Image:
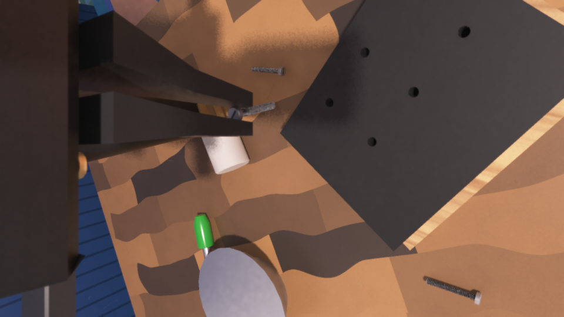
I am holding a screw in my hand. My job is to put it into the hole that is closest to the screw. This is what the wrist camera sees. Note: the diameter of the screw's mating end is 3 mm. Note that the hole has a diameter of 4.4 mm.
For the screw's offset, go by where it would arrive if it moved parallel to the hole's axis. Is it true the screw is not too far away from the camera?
No
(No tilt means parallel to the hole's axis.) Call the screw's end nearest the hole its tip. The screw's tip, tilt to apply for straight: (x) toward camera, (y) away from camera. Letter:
x
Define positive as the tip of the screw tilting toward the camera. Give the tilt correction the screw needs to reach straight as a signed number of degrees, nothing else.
2
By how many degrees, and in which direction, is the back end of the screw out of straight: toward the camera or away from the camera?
2°, toward the camera
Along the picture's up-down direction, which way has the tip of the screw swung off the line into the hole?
Upward
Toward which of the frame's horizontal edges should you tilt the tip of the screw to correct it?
Toward the bottom edge
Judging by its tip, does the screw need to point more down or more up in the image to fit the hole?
down
